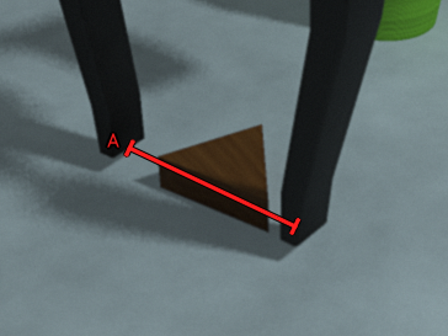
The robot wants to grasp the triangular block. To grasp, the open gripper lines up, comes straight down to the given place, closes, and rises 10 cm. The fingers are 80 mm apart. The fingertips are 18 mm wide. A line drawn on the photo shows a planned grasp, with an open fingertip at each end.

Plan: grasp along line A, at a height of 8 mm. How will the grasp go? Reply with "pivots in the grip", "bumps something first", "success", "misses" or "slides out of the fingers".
success
